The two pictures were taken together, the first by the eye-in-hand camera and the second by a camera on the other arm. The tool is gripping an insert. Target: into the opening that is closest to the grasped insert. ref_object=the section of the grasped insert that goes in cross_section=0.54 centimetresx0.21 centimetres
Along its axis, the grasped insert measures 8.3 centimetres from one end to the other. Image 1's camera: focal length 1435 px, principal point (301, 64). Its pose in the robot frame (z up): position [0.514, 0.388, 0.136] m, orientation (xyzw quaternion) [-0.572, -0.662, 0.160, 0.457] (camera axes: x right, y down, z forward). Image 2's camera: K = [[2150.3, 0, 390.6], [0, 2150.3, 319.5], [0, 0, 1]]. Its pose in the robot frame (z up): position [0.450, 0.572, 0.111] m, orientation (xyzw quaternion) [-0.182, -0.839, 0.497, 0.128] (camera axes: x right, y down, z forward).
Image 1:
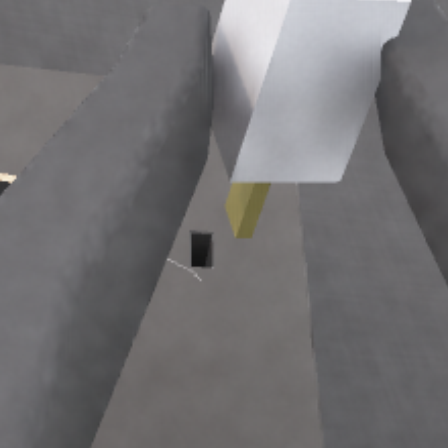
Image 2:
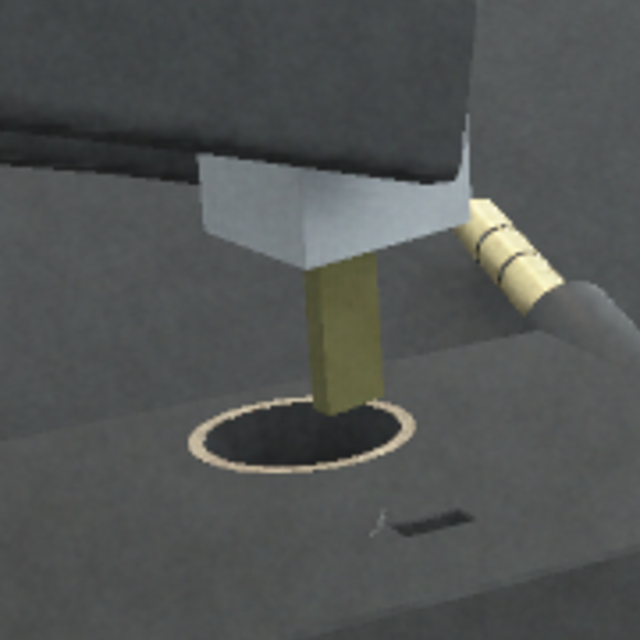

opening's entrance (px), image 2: (433, 522)
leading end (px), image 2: (348, 403)
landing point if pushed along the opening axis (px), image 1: (220, 293)
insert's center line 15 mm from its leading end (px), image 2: (337, 220)
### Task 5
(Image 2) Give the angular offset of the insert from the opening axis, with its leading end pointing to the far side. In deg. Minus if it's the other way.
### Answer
3.9
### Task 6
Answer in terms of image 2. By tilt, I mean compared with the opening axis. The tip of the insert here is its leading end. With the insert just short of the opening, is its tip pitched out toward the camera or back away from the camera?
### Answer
Back away from the camera
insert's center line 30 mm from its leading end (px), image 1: (303, 30)
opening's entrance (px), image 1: (202, 249)
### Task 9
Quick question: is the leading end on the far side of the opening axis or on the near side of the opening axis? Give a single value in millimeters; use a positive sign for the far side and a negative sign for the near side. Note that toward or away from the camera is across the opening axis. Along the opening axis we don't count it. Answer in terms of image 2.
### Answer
-5.2
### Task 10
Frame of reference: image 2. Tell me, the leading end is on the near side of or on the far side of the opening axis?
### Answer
near side
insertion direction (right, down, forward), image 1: [-0.20, 0.78, 0.59]
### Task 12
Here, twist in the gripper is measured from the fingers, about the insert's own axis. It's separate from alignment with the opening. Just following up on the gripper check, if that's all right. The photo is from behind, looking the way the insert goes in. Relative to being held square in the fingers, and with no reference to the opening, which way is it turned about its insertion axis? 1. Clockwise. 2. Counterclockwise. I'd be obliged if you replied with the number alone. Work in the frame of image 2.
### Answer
2
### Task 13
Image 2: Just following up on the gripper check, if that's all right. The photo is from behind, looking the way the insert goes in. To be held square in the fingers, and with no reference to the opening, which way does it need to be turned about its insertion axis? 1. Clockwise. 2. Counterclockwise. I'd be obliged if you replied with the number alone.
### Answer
1
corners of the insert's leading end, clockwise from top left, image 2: (313, 409), (368, 390), (384, 397), (328, 416)
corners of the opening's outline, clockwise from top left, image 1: (191, 231), (212, 233), (213, 267), (191, 265)
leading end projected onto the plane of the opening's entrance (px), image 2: (360, 551)
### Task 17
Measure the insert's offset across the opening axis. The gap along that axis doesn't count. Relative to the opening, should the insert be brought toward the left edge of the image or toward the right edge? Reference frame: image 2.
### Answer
It should be brought toward the right edge.
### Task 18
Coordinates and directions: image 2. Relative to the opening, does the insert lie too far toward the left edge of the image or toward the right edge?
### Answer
It lies too far toward the left edge.
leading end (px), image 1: (237, 222)
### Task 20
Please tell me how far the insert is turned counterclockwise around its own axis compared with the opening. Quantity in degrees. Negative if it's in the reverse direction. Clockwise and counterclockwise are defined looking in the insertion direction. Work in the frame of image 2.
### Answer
12.5
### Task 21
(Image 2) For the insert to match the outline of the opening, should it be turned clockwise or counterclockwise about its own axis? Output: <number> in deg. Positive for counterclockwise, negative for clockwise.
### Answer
-12.5
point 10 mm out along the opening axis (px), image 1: (214, 193)
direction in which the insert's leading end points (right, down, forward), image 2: [0.05, 0.94, 0.34]
